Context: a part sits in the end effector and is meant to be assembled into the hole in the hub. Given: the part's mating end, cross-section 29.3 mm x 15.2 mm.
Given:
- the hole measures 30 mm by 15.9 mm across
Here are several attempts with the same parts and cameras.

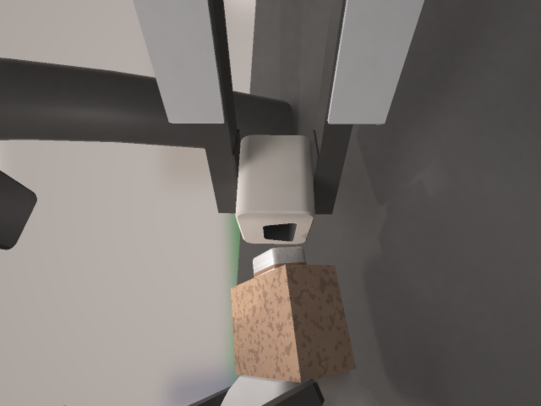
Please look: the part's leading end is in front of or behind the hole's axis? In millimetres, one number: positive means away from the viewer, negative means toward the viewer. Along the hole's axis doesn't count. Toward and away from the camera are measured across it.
0
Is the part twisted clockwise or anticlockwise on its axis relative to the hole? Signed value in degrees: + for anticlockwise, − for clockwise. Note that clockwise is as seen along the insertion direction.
-32
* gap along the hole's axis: 11 mm

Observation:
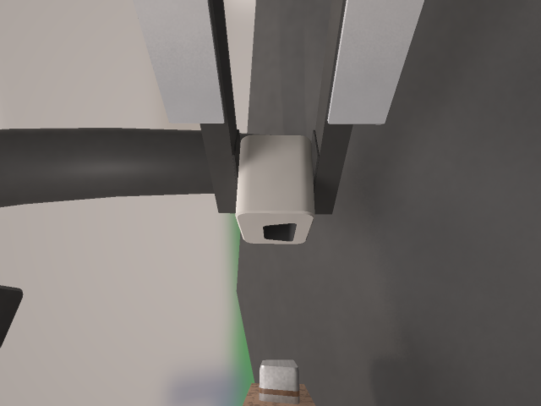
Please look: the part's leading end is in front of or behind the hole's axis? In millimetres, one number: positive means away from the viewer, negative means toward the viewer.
0
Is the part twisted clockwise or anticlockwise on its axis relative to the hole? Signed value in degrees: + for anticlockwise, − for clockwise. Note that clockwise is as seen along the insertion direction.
0
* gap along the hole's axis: 57 mm
